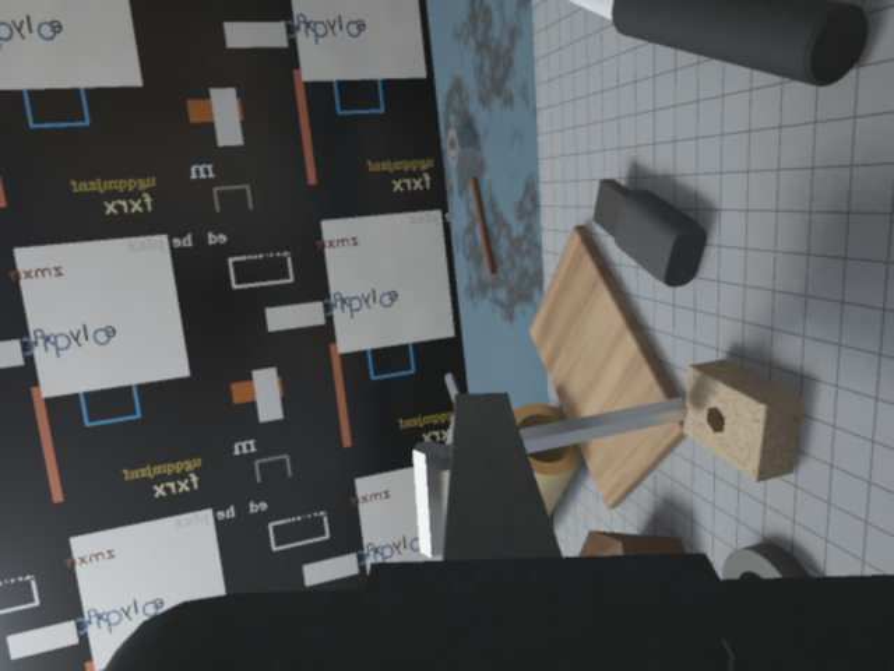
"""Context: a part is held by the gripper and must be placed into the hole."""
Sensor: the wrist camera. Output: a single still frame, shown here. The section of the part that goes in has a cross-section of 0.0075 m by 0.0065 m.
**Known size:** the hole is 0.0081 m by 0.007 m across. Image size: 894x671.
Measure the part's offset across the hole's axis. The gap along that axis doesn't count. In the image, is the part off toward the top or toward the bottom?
Top
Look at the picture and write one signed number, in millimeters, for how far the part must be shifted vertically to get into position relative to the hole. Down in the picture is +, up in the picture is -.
+5 mm
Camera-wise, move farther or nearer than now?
Nearer
